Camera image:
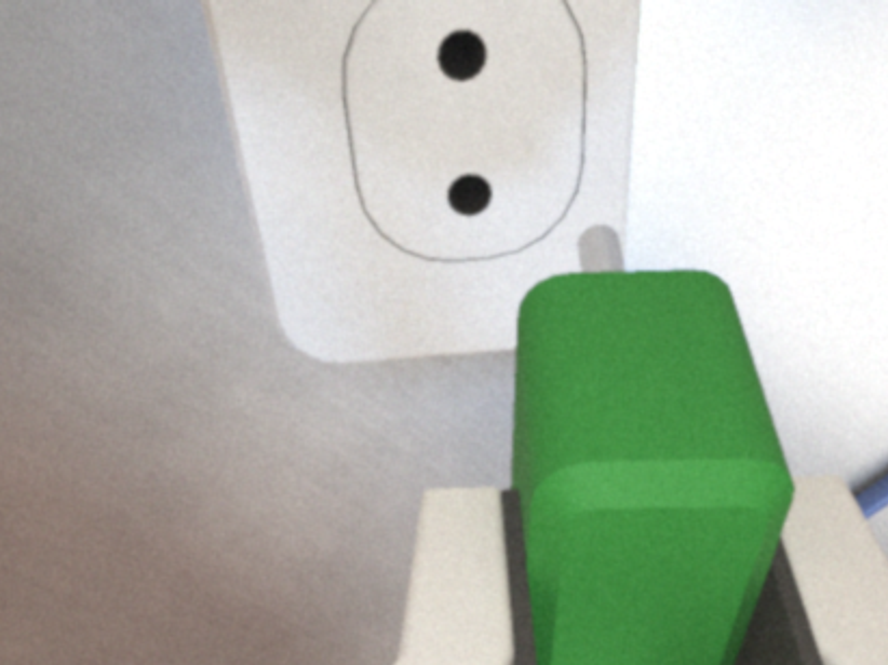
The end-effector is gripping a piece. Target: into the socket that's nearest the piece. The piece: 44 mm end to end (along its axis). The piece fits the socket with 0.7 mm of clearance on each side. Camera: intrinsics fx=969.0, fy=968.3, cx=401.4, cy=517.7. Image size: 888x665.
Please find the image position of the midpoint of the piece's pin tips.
(589, 313)
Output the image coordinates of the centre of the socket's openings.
(466, 129)
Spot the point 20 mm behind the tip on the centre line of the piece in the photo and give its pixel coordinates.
(608, 437)
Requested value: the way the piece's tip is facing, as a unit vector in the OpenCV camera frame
[0.03, -0.75, 0.66]
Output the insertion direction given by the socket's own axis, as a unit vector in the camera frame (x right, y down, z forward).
[0.00, -0.70, 0.71]
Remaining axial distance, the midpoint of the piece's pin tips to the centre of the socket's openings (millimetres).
36 mm
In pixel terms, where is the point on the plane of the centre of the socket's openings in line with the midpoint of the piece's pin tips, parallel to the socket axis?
(552, 170)
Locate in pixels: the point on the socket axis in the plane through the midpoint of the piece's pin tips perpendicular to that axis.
(482, 268)
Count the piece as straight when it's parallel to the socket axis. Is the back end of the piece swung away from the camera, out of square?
Yes
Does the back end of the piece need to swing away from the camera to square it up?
No
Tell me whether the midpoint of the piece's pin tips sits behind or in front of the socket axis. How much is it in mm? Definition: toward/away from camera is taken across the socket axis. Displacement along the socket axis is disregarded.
9 mm behind
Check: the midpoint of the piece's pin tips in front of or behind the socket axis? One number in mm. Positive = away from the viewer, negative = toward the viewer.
9
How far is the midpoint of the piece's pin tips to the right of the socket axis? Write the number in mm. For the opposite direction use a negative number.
10
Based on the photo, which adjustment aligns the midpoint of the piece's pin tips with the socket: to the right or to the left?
Left
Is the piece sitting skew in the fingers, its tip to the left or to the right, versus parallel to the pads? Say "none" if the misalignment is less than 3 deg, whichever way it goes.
none
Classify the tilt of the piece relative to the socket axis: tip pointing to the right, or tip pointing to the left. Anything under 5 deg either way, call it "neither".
neither
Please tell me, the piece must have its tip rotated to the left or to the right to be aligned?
To the left.
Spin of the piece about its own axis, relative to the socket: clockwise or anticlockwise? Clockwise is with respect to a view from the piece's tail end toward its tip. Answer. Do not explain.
Clockwise
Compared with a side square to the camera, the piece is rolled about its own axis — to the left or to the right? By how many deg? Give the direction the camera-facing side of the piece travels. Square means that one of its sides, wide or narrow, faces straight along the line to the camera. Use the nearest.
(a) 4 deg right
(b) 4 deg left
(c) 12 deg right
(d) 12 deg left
c
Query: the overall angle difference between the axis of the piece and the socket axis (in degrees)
5
